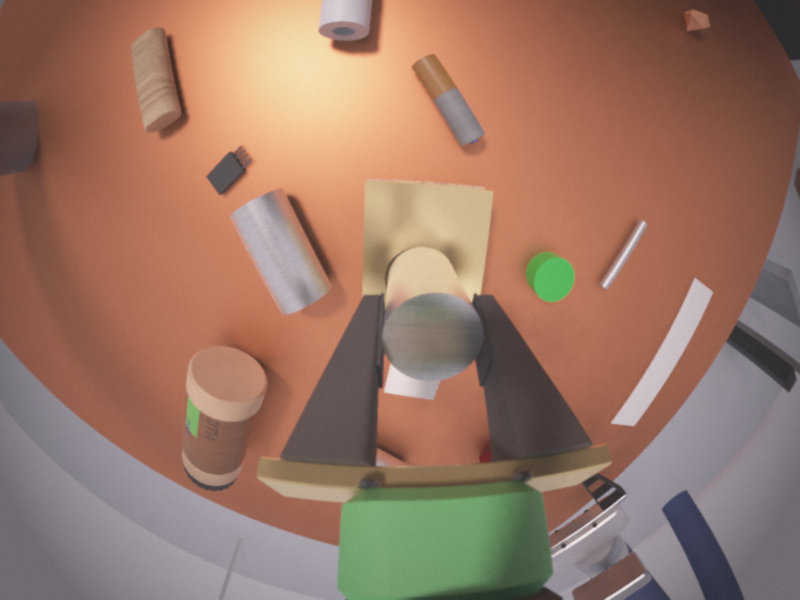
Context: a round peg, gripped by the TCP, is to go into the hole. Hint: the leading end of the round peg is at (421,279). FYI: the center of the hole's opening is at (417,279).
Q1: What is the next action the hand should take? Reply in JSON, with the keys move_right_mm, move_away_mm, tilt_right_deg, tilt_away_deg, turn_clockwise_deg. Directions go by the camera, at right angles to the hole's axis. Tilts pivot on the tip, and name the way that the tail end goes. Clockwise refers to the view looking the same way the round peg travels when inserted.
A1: {"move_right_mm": -2.0, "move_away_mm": 0.7, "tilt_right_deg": 0, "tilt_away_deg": 0, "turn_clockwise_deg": 0}
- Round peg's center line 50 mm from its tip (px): (430,327)
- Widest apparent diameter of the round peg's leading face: 66 px
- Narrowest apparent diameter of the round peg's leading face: 62 px
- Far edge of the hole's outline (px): (422,308)
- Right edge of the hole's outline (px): (449,273)
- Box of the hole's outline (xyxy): [384, 247, 449, 309]
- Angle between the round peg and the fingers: 22°
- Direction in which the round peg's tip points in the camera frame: [0.00, -0.38, 0.93]
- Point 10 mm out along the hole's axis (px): (418,286)
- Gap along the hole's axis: 3 mm
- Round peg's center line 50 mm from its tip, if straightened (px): (430,327)
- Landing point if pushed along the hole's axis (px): (421,277)
